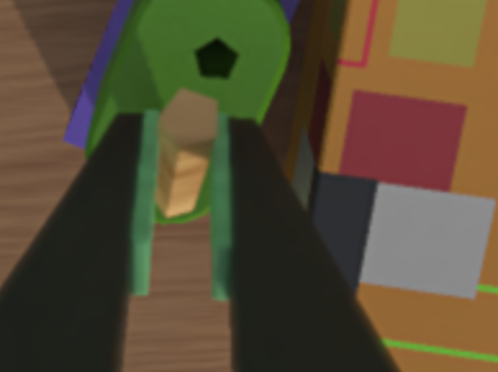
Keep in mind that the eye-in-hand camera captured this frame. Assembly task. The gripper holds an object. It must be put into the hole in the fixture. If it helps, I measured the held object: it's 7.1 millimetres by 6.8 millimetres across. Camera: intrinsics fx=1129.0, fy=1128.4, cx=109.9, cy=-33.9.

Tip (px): (173, 195)
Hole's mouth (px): (215, 59)
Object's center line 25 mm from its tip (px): (180, 166)
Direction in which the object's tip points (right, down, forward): [0.02, 0.36, 0.93]
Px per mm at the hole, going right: 6.2
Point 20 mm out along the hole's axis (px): (218, 100)
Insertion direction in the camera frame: [0.07, -0.22, 0.97]
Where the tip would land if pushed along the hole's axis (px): (174, 183)
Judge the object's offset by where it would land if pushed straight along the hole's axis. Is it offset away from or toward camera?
Away
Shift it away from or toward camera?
Toward
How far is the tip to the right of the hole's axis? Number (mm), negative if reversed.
-7
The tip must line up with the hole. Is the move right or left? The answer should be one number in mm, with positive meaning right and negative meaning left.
7
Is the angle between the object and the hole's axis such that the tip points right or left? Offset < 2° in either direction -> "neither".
Left
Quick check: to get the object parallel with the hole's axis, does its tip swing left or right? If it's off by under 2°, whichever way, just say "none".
Right
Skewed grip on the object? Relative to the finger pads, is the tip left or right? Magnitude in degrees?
2° left
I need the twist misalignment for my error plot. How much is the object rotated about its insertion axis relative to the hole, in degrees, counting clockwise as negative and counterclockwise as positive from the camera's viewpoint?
20°
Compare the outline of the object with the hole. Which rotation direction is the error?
Counterclockwise
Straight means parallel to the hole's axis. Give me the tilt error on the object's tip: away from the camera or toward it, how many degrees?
Away from the camera, 33°
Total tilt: 34°
